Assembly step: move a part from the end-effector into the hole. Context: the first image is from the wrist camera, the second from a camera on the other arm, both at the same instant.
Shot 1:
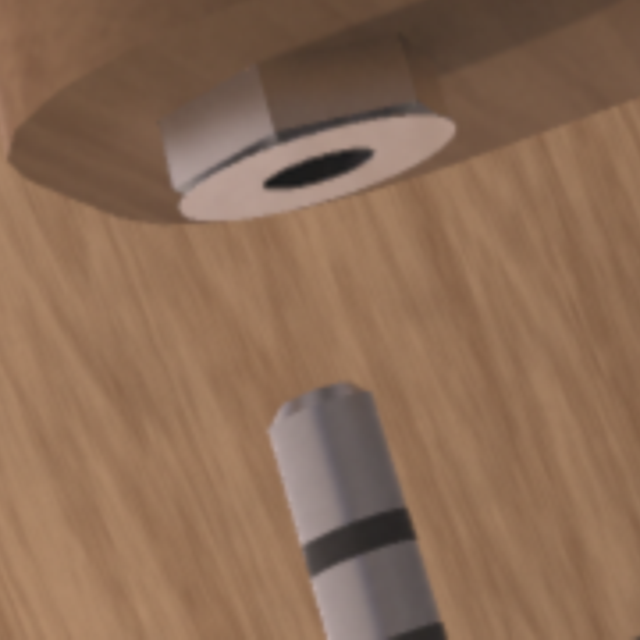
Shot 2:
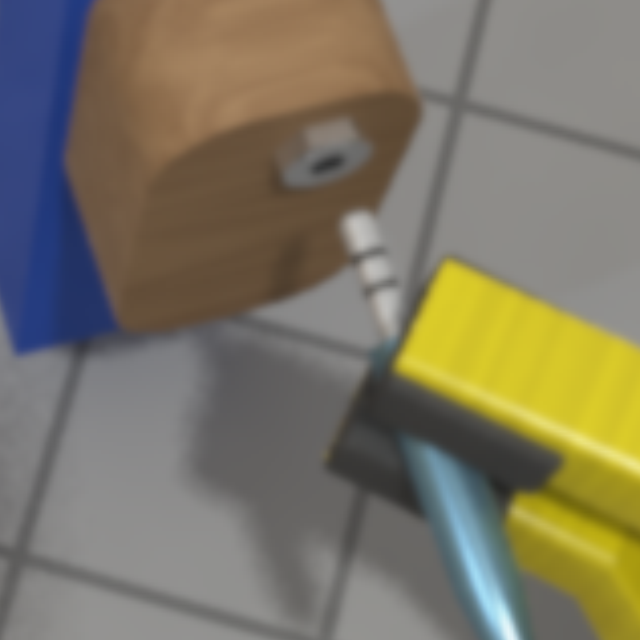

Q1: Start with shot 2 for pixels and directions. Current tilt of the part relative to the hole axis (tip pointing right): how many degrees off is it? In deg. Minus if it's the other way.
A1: 1
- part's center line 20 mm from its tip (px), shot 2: (420, 399)
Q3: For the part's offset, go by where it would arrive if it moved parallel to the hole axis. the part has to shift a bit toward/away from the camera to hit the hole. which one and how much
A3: away, 1.8 mm
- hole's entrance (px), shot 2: (327, 164)
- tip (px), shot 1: (316, 396)
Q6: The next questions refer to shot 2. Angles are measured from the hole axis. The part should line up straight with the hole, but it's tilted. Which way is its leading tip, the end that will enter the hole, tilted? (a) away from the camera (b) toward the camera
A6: b
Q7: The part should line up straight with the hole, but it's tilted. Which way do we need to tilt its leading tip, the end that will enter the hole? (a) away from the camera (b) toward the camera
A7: a
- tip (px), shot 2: (354, 216)
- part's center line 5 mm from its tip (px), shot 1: (363, 554)
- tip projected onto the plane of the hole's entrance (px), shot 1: (263, 187)
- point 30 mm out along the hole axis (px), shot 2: (428, 432)
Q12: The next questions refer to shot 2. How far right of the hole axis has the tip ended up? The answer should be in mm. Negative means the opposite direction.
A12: 0.7
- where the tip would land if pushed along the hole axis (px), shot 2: (331, 155)
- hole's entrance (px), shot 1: (318, 168)
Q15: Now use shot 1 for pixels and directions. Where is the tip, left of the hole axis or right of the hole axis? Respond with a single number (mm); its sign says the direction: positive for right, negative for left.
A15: -1.9
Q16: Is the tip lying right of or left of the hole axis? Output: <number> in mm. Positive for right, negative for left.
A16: -1.9
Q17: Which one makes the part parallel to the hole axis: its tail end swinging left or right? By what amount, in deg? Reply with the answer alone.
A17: 2° left
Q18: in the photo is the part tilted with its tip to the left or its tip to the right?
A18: left
